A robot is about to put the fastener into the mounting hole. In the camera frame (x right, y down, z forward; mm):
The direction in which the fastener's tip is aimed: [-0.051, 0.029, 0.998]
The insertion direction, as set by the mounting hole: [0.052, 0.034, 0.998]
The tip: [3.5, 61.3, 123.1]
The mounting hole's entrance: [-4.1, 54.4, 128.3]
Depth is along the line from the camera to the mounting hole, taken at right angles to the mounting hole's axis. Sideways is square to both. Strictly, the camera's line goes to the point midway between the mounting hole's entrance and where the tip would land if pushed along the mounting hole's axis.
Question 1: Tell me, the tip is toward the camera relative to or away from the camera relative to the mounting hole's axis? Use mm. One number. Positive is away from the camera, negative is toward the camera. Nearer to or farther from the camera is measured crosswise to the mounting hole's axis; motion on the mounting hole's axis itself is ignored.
6
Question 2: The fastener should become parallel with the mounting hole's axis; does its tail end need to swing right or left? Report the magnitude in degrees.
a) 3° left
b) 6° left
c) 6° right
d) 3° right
b
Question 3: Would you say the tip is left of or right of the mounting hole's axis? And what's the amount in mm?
Right, 9 mm
